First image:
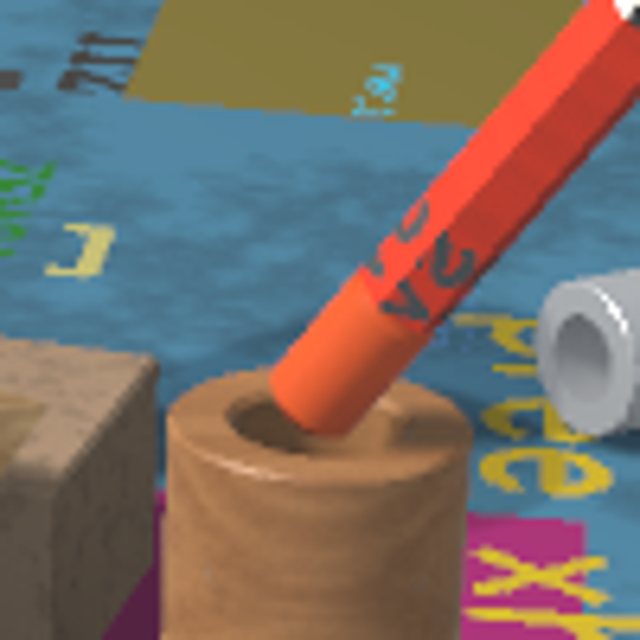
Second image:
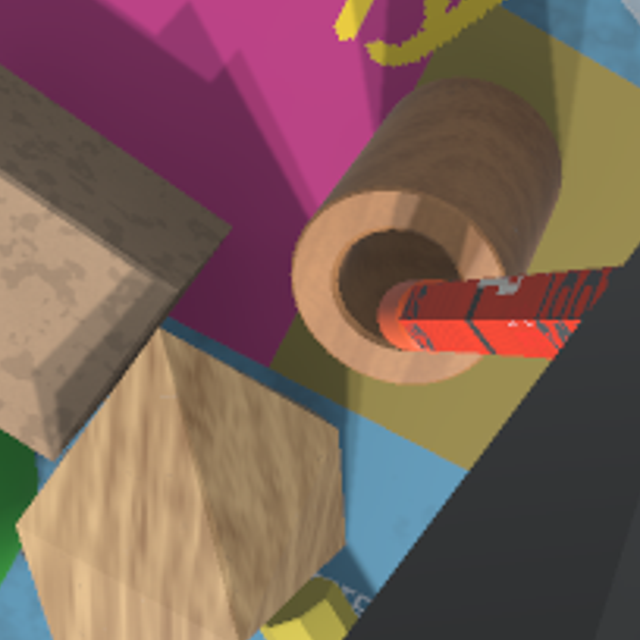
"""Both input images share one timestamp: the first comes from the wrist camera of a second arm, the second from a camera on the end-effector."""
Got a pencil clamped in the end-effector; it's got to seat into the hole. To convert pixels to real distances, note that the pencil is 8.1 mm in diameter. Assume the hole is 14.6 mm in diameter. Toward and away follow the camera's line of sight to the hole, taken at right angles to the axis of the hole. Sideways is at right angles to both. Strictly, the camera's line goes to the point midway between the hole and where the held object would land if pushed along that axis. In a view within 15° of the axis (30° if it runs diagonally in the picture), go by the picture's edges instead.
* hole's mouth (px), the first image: (321, 420)
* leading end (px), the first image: (304, 409)
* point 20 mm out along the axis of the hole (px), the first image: (332, 189)
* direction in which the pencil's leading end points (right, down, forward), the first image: [-0.62, 0.62, 0.48]
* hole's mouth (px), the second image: (399, 289)
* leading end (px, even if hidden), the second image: (411, 316)
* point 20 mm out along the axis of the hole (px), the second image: (355, 364)
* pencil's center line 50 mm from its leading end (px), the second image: (519, 314)
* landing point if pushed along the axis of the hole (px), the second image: (415, 309)
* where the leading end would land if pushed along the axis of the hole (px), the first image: (303, 431)

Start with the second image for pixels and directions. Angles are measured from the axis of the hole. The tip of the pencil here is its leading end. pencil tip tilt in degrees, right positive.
-9

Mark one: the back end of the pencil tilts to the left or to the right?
right

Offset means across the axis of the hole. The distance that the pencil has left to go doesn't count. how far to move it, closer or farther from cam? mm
closer, 1.3 mm

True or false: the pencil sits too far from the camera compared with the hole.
True

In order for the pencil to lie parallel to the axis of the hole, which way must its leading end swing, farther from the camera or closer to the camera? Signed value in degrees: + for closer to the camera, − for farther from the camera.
34

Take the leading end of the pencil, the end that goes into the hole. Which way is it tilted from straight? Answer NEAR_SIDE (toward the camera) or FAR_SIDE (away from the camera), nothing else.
FAR_SIDE

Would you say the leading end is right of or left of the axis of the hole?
right

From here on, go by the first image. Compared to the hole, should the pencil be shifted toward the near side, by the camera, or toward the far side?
Toward the far side, 2.6 mm.

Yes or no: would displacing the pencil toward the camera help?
No
